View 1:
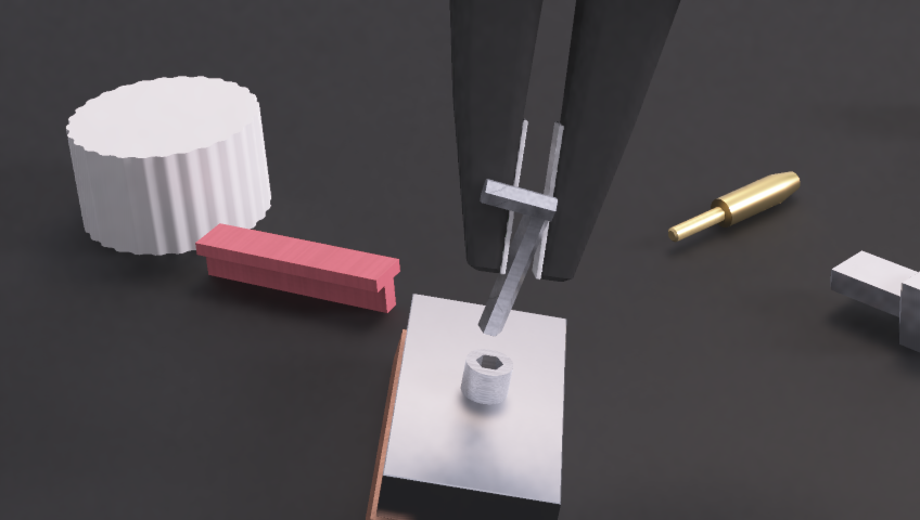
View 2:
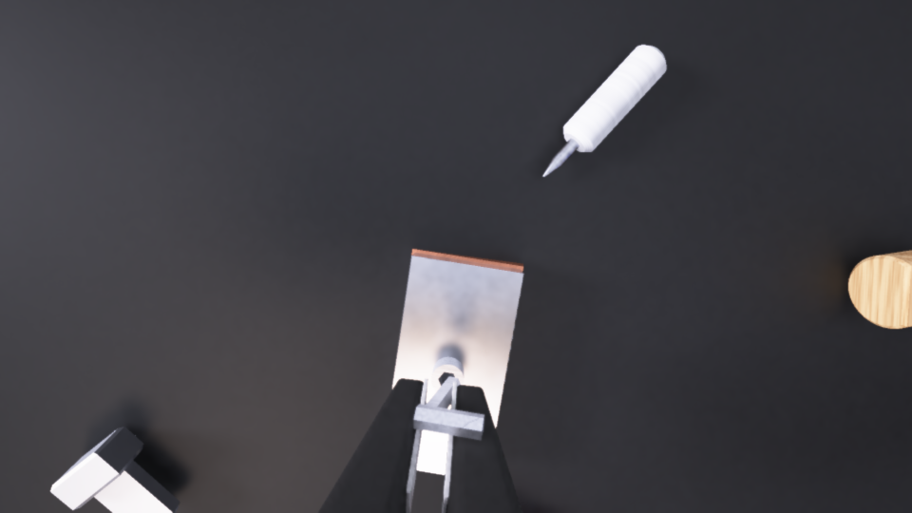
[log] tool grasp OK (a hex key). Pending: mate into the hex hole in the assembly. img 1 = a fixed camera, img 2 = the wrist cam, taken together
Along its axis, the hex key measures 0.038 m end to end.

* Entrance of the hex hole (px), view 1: x=489, y=362
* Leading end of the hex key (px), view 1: x=489, y=328
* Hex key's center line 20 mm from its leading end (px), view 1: x=517, y=260
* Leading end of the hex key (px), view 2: x=452, y=385
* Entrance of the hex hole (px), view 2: x=447, y=380
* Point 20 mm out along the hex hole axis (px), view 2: x=444, y=407
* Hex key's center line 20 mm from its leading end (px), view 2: x=440, y=401
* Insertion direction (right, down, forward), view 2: [0.04, -0.12, 0.99]
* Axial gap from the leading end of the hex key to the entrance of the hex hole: 10.3 mm
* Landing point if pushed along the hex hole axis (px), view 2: x=453, y=372
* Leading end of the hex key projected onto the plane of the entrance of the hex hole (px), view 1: x=481, y=368

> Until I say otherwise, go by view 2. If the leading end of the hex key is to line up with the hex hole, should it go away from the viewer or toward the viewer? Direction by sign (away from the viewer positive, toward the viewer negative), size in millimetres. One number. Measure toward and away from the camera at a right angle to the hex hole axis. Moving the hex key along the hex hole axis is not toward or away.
+2.8

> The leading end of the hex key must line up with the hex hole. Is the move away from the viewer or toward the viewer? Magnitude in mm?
2.8 mm away

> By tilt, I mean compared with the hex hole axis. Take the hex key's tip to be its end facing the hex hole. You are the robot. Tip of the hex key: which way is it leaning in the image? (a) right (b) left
a

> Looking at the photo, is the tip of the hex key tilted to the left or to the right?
To the right.

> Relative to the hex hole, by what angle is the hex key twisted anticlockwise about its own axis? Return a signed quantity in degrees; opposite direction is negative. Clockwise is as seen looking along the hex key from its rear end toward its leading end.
+3

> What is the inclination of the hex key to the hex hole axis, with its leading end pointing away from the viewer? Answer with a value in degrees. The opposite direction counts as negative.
+9

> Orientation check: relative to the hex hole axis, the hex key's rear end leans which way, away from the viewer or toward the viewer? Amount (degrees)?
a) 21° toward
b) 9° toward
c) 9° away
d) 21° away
b

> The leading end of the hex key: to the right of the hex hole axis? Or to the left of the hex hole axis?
Right

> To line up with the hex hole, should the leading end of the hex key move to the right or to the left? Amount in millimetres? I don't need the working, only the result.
1.8 mm left
